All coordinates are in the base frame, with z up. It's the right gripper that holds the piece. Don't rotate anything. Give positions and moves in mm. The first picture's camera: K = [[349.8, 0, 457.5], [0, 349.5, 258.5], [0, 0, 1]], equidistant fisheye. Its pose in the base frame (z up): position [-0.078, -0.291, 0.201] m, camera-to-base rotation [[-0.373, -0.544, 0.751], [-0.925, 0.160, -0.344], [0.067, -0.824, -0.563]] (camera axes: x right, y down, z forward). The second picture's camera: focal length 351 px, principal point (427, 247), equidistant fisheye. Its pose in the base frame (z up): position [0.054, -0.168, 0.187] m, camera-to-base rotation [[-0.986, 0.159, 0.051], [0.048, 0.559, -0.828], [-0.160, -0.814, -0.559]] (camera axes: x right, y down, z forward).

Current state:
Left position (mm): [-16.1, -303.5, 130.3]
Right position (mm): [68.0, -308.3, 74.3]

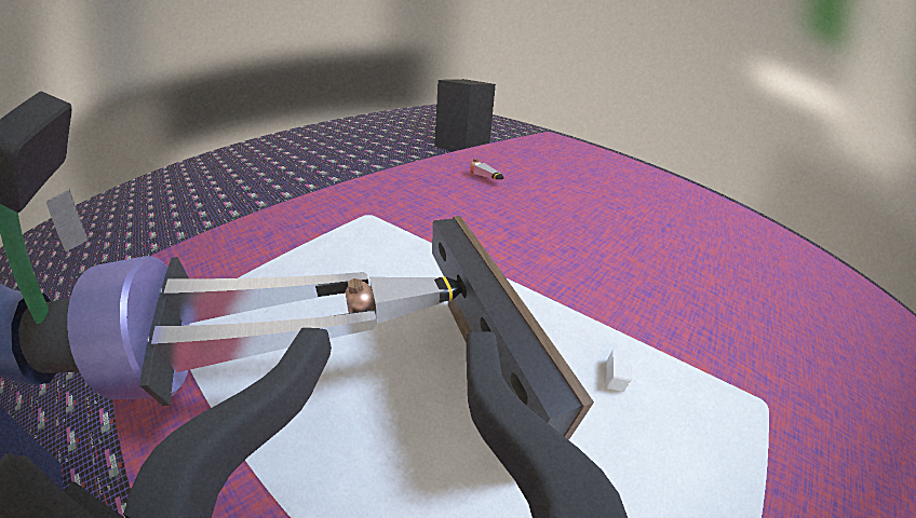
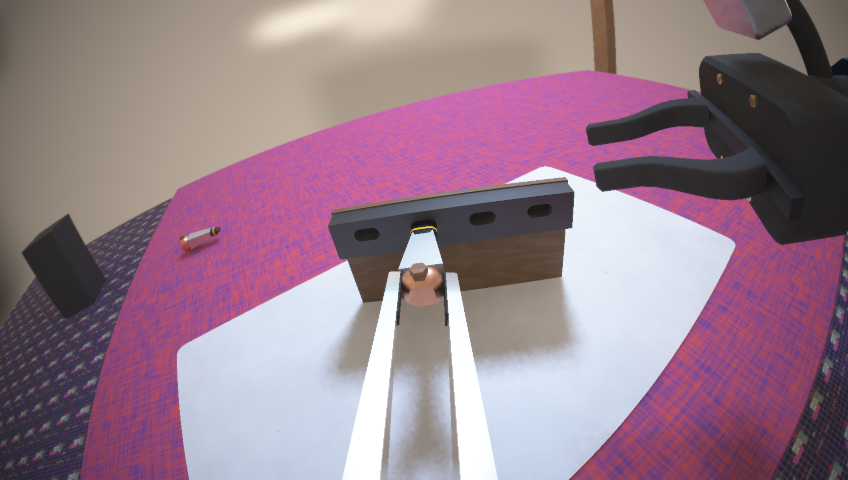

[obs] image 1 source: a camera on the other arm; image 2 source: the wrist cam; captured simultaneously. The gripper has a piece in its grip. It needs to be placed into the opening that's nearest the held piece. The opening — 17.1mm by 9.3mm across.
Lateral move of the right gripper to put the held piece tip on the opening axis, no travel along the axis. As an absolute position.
[68.1, -308.3, 74.3]

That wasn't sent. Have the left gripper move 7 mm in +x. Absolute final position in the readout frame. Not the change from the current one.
[-9.1, -303.5, 130.3]
